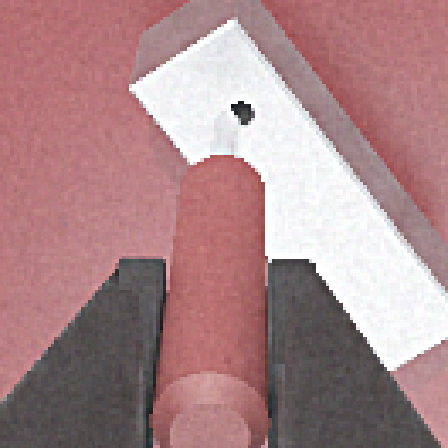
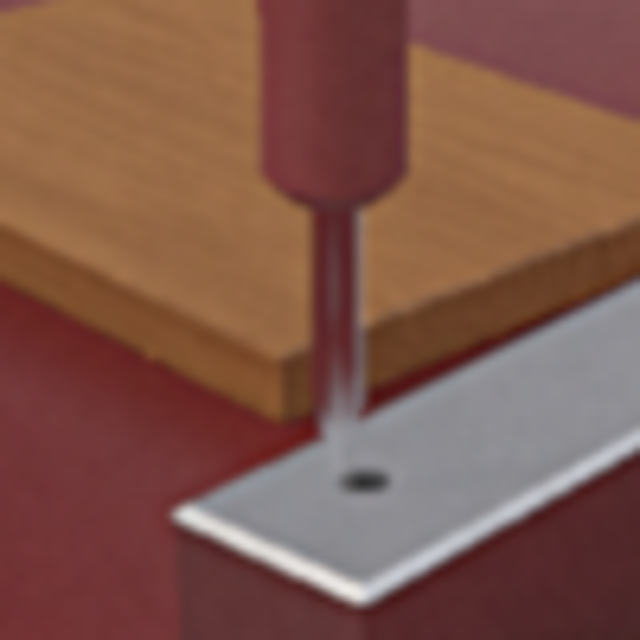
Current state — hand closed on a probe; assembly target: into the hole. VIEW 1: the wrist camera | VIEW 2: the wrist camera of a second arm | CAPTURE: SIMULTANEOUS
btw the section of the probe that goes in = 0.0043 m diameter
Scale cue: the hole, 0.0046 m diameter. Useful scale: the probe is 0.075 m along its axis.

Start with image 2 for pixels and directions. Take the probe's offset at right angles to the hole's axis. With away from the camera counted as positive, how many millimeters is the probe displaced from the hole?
-2.6 mm
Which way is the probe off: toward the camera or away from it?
Toward the camera, 2.6 mm.
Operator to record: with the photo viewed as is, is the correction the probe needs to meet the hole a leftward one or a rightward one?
Rightward
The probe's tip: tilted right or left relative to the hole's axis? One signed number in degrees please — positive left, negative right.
0
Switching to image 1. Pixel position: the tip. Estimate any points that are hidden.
[227, 107]
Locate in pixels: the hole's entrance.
[240, 114]
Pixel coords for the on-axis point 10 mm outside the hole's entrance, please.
[240, 142]
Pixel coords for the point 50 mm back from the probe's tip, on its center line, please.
[217, 290]
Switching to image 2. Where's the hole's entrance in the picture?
[363, 481]
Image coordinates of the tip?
[338, 465]
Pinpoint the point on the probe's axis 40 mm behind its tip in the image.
[334, 16]
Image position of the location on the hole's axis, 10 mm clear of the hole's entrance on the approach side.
[362, 377]
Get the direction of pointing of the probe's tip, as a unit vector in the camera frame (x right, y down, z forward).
[-0.05, 0.92, 0.40]
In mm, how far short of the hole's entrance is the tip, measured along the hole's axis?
2.9 mm
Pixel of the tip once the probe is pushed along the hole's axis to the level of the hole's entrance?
[339, 496]
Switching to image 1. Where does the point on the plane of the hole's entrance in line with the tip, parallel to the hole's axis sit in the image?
[228, 99]
